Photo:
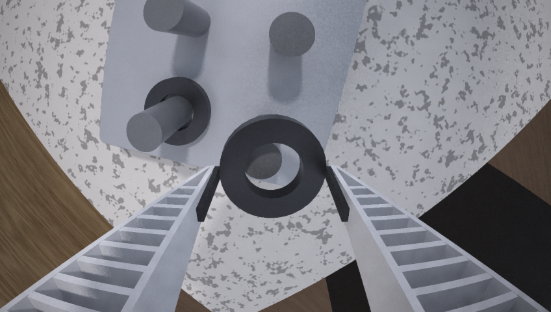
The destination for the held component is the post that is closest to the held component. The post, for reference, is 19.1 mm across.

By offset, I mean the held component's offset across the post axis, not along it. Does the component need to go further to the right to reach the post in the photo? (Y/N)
N
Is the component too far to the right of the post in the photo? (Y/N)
Y
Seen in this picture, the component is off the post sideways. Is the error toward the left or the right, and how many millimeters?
Toward the right, 4.9 mm
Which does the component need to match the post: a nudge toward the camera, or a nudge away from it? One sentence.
It needs a nudge away from the camera.
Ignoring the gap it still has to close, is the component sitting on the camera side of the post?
Yes
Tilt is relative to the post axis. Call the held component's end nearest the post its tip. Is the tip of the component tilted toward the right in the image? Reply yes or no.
no
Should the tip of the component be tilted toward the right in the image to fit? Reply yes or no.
yes
